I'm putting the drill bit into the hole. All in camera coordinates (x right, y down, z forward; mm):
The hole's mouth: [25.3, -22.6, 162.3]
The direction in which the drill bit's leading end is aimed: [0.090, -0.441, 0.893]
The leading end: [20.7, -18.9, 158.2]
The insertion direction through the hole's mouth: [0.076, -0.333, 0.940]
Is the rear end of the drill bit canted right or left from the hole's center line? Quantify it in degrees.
1° left
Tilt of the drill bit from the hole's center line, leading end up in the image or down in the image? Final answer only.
Up
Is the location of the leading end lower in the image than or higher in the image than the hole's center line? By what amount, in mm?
2.1 mm lower
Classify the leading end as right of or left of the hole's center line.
Left
